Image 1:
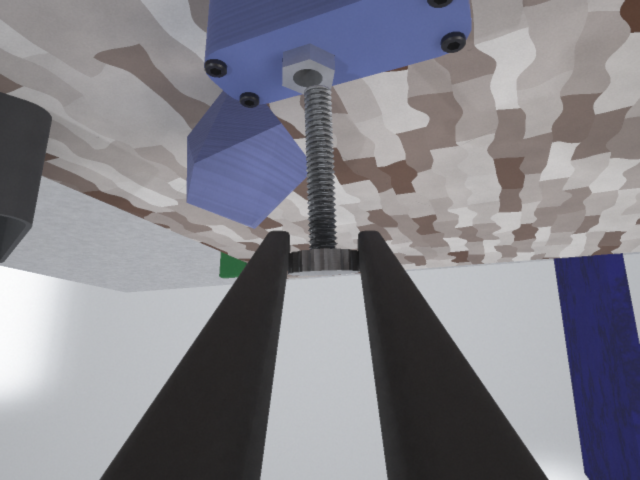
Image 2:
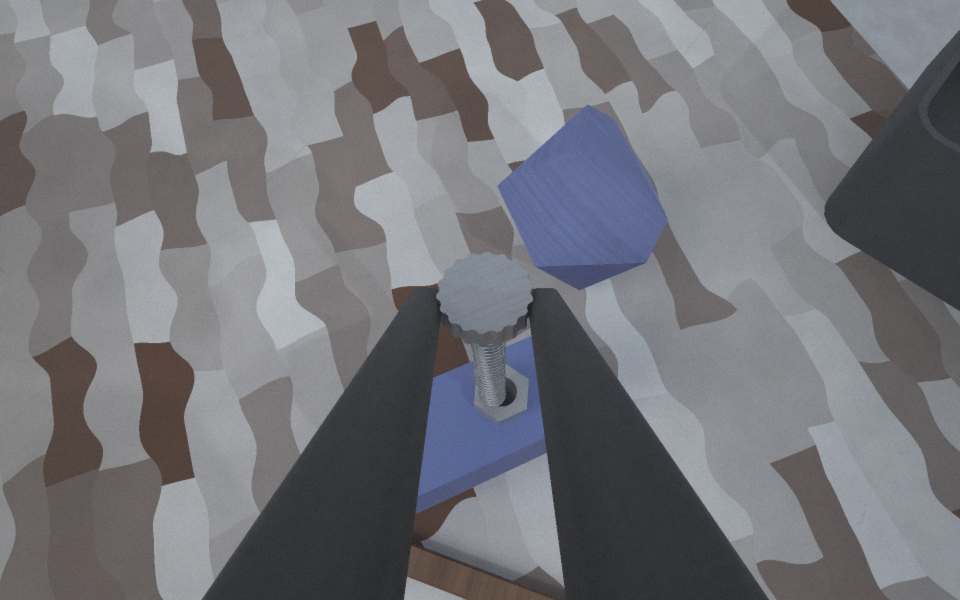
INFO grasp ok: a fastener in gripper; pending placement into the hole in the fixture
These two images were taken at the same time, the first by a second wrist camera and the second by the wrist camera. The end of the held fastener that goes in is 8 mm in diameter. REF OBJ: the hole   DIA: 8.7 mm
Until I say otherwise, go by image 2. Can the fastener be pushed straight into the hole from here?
No. Swing the fastener's rear end 3° right and 8° to the near side, pivoting on its tip. Move the fastener 3 mm right and 3 mm to the far side. Then slide it straight in.
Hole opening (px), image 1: x=307, y=78
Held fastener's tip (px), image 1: x=317, y=90
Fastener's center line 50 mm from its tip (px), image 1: x=323, y=267
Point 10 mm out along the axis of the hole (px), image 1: x=307, y=108
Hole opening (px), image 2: x=501, y=391
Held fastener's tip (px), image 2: x=491, y=394
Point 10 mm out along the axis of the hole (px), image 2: x=502, y=381
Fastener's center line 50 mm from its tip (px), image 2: x=485, y=295
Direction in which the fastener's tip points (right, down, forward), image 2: [0.04, 0.53, 0.85]
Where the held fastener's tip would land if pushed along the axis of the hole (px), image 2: x=491, y=399
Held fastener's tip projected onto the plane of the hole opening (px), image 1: x=317, y=73
